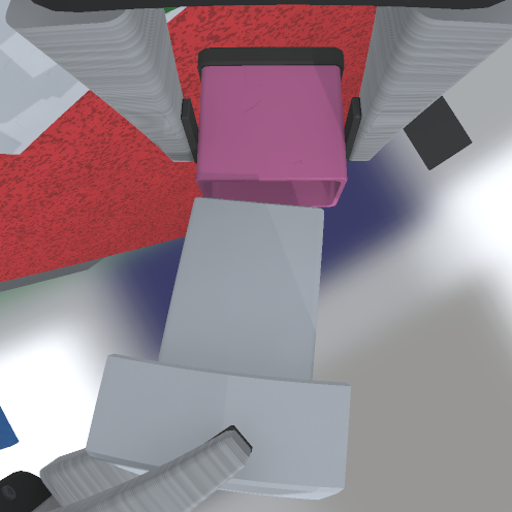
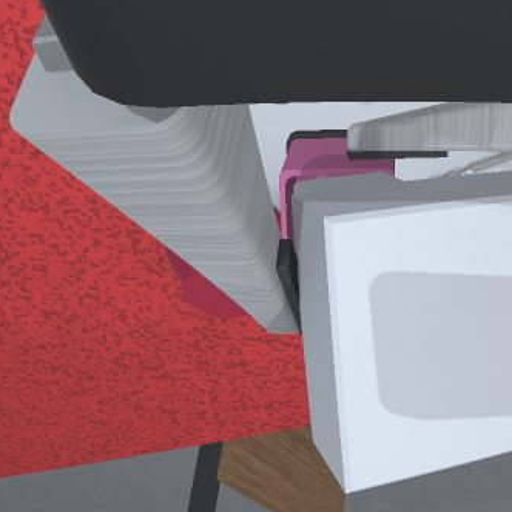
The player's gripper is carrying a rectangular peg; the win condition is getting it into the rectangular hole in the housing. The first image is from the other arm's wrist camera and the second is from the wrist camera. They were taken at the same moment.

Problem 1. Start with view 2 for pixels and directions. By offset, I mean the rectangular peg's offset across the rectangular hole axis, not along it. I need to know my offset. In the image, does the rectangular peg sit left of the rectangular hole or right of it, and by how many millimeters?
Right of it, 1.4 mm
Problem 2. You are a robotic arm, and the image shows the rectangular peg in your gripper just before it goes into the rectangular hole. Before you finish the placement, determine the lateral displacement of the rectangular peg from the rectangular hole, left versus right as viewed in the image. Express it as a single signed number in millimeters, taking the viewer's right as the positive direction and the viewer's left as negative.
+1.4 mm
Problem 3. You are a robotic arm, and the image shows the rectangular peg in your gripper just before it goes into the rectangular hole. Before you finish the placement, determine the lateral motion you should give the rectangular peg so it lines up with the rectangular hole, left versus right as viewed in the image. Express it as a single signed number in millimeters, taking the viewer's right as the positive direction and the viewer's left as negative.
-1.4 mm
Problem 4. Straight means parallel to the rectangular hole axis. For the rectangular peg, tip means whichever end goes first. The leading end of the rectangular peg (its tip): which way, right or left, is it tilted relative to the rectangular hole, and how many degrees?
Left, 18°
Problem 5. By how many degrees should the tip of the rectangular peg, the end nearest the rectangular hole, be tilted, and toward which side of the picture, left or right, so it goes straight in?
18° to the right
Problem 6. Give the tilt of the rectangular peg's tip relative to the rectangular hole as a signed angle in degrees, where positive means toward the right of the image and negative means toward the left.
-18°
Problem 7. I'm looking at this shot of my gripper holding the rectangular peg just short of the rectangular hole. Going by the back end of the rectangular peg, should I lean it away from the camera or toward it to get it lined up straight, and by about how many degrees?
Away from the camera, 9°
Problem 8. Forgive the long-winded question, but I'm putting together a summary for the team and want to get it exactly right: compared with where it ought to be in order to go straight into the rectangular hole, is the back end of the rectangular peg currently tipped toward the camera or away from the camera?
Toward
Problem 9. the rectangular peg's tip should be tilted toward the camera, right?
yes
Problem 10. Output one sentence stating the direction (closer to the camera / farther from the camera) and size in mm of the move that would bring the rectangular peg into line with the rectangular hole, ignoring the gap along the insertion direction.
Move it 3.7 mm farther from the camera.
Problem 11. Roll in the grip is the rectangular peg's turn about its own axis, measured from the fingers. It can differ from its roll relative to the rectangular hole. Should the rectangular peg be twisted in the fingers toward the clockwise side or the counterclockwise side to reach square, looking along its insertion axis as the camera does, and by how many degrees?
the clockwise side, 2 degrees
